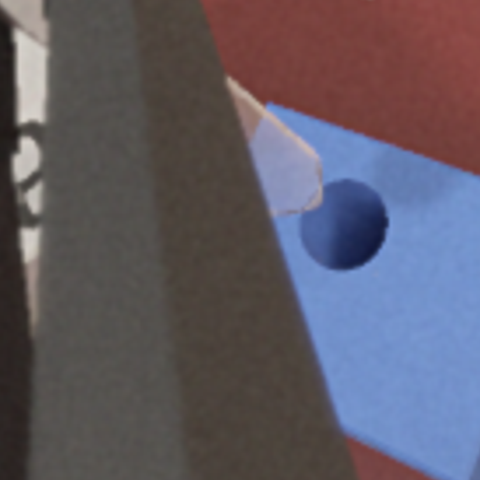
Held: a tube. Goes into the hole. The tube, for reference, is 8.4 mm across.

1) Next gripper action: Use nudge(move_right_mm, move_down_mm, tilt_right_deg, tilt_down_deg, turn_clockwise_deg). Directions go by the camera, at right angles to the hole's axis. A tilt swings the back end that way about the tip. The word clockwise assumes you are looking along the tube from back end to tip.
nudge(0.4, 0.6, 0, 0, 0)
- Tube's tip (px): x=312, y=199
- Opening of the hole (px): x=343, y=224
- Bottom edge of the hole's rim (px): x=349, y=270
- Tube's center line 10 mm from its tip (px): x=274, y=169
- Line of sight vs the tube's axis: 28°
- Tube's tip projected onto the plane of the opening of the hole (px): x=338, y=220
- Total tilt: 0°
